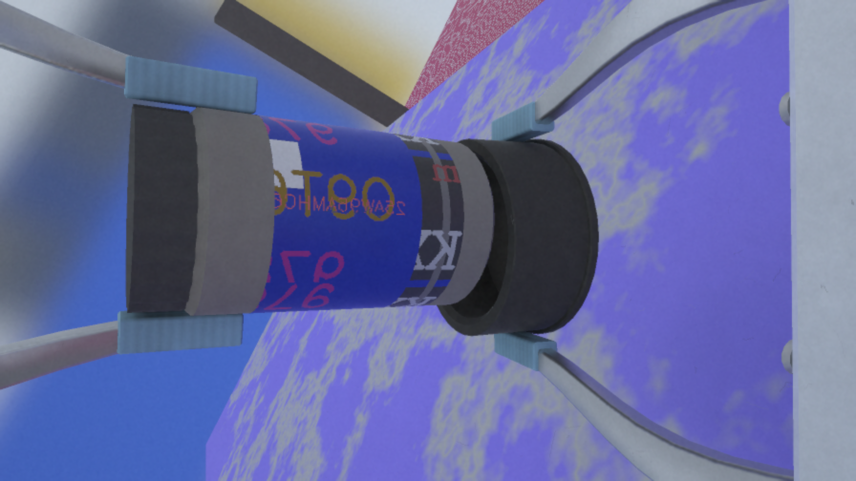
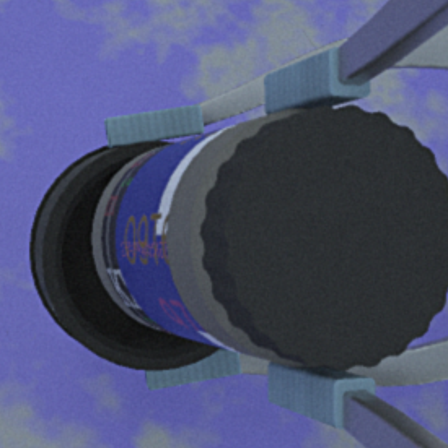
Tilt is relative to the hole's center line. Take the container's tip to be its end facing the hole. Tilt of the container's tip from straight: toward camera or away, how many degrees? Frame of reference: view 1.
Away, 6.8°
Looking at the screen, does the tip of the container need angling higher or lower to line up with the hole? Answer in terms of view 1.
Higher
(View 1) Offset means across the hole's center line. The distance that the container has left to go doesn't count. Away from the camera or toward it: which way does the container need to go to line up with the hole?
away
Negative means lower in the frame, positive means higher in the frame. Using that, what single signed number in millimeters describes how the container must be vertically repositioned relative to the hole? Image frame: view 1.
-4.7 mm
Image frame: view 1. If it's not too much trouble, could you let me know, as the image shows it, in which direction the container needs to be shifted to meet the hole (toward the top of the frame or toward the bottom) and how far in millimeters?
Toward the bottom of the frame, 4.7 mm
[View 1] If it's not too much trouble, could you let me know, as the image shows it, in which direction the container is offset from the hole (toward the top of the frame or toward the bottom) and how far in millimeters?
Toward the top of the frame, 4.7 mm
